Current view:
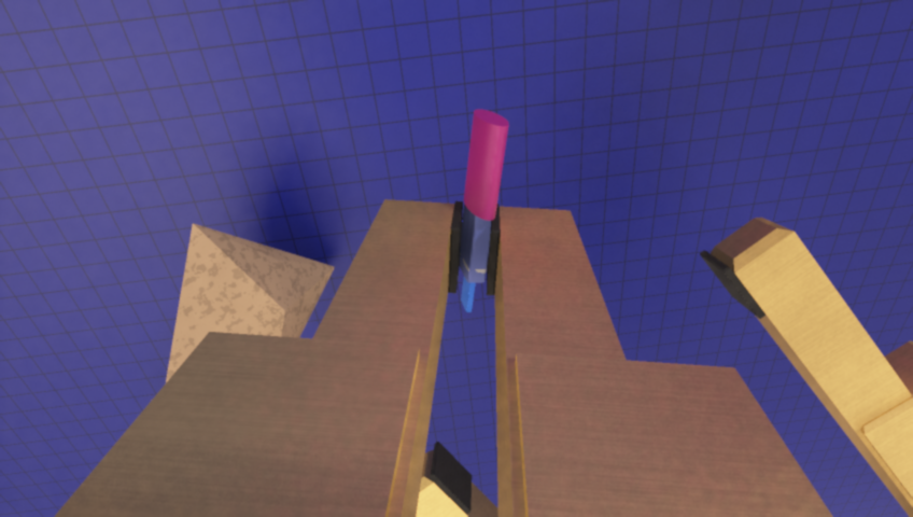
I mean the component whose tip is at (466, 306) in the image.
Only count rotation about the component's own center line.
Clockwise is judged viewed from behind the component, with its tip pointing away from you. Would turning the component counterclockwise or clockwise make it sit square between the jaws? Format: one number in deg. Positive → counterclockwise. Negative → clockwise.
-16
